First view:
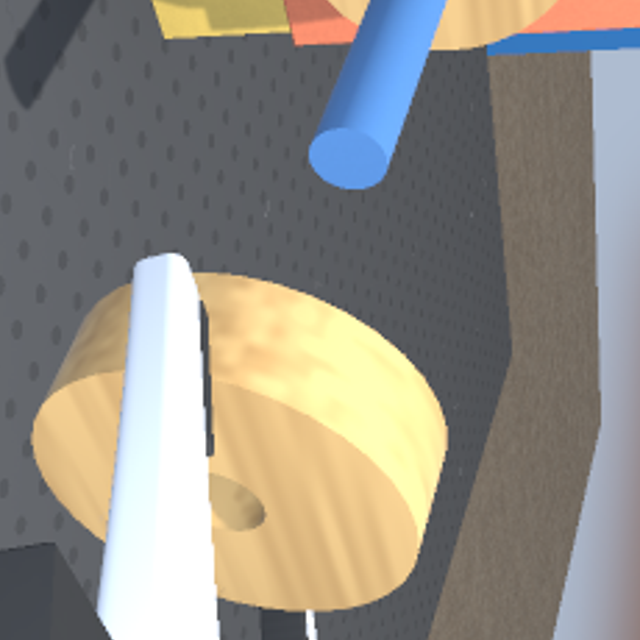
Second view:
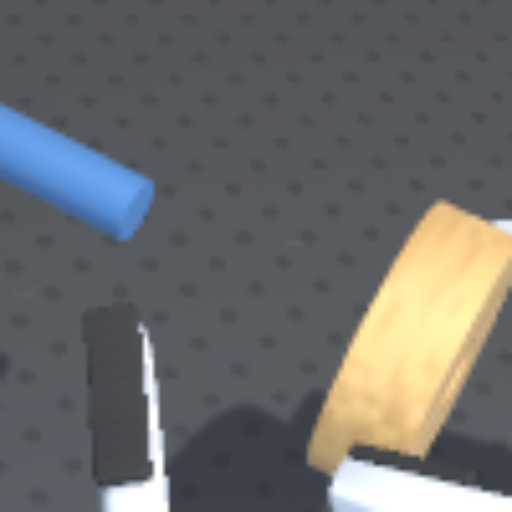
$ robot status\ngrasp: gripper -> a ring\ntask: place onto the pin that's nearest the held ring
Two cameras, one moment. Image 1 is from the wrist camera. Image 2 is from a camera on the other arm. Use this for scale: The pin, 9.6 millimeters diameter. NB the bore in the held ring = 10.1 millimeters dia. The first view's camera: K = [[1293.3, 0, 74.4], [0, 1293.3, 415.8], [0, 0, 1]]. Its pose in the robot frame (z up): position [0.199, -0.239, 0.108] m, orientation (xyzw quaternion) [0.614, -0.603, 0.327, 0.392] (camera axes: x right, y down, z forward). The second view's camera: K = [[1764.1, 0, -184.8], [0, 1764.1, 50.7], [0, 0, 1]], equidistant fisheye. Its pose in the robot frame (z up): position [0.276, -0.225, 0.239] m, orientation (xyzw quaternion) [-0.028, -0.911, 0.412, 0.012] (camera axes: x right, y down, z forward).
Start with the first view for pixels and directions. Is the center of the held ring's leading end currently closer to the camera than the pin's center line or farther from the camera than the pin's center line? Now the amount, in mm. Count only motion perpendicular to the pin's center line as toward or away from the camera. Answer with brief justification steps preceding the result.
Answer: The first view: leading end at [253, 405], pin at [347, 159]
The second view: leading end at [377, 333], pin at [136, 210]
Let g be the gap along the axis, d the offset away from the first view's camera, and s the offset to the right in the first view
s ≈ 0.0 mm
In the first view it looks 26.9 mm out along the axis: 0.69 g + 0.72 d = 26.9
In the second view it looks 37.4 mm out along the axis: 0.96 g + 0.25 d - 0.1 s = 37.4
Solving: g = 38.9 mm, d = 0.0 mm
=> 0.0 mm
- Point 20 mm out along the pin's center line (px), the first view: [302, 277]
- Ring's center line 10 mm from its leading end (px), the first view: [225, 480]
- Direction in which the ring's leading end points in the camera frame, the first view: [0.36, -0.77, 0.52]
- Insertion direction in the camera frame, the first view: [0.36, -0.77, 0.52]
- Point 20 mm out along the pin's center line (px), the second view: [258, 272]
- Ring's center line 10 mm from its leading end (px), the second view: [441, 365]
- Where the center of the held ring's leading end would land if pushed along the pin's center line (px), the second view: [137, 210]
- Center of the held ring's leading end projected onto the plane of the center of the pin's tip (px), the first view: [347, 160]
